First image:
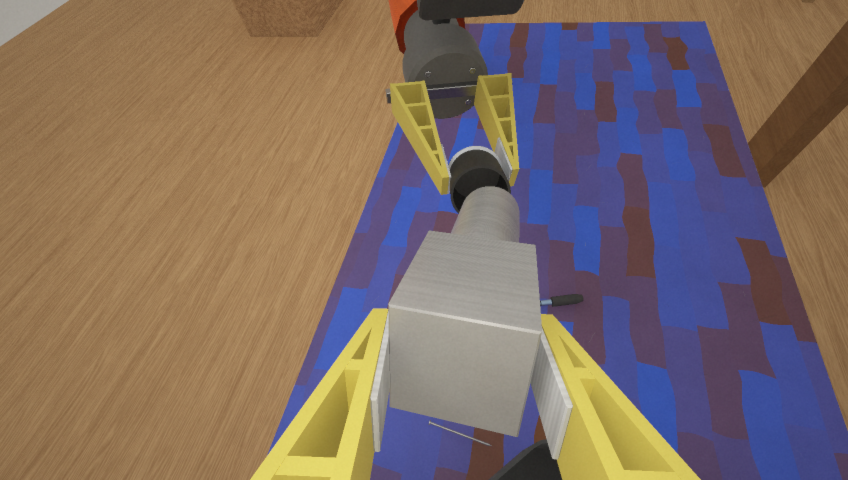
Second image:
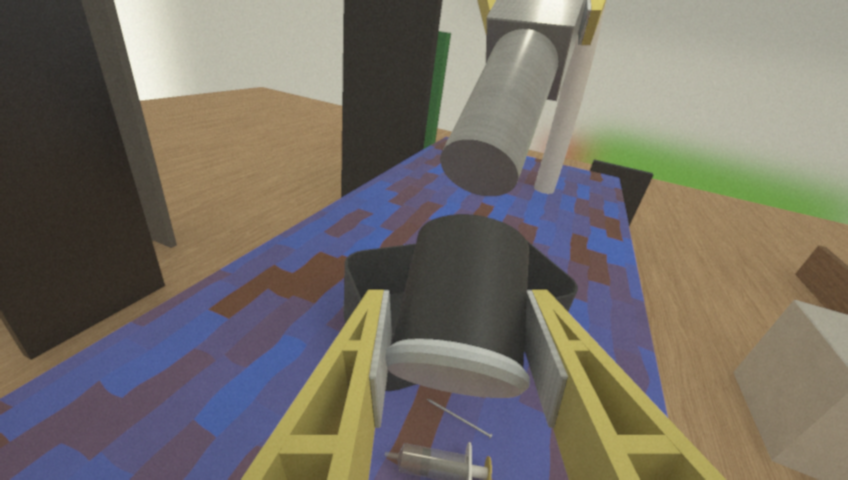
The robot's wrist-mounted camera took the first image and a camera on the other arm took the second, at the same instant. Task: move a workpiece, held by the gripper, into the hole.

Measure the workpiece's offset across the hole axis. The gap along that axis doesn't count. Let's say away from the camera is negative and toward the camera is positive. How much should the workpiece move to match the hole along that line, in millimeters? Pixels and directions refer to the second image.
-1.5 mm
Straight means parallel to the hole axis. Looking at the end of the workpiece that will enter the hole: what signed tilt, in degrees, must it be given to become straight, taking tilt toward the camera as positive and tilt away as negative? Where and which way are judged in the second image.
2°
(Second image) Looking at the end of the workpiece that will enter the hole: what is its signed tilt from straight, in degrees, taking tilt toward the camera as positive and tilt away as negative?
-2°
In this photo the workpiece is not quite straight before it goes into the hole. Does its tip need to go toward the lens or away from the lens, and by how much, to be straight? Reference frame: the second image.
Toward the lens, 2°
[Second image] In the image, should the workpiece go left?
No
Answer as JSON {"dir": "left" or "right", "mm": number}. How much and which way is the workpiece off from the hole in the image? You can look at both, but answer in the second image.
{"dir": "left", "mm": 1.6}
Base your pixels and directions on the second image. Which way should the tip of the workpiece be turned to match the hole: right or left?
Right
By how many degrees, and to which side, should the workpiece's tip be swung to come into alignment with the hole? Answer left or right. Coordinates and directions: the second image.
11 degrees, right
